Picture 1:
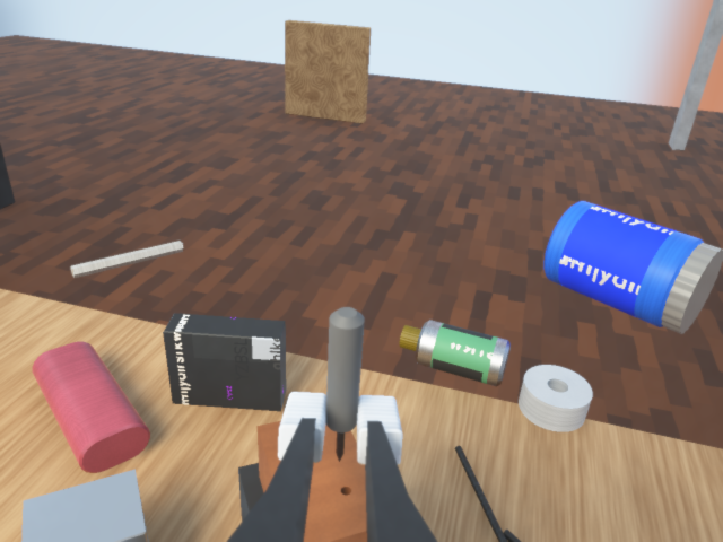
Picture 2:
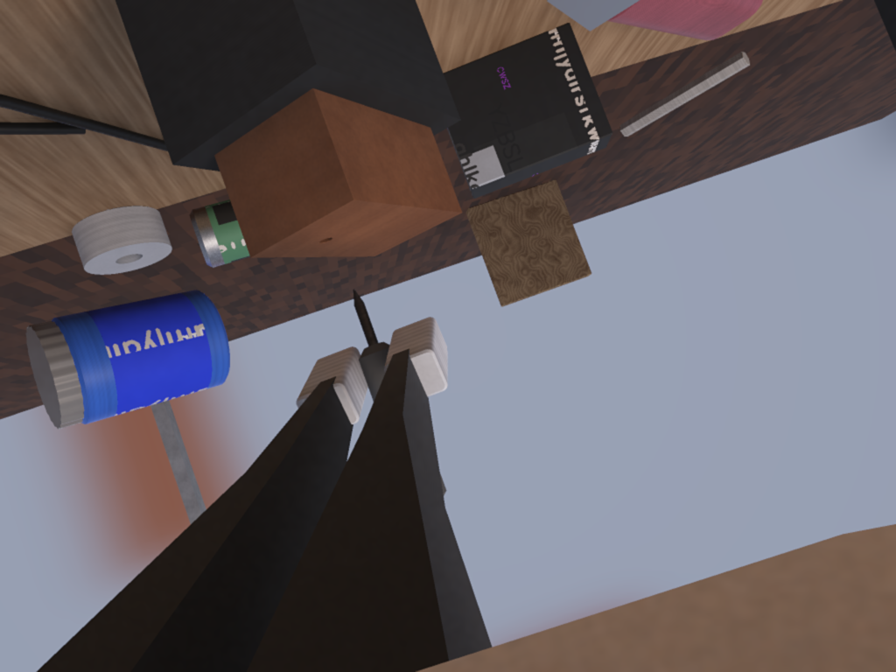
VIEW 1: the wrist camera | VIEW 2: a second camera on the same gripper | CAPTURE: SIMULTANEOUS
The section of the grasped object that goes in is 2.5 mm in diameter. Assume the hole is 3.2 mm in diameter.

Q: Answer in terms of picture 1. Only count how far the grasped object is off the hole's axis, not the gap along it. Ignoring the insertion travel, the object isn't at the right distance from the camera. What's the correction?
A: Move it farther from the camera.
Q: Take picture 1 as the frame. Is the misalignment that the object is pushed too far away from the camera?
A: No
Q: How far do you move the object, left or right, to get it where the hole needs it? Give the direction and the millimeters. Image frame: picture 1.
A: 2.5 mm right
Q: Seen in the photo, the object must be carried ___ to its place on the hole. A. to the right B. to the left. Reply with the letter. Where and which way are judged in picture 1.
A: A
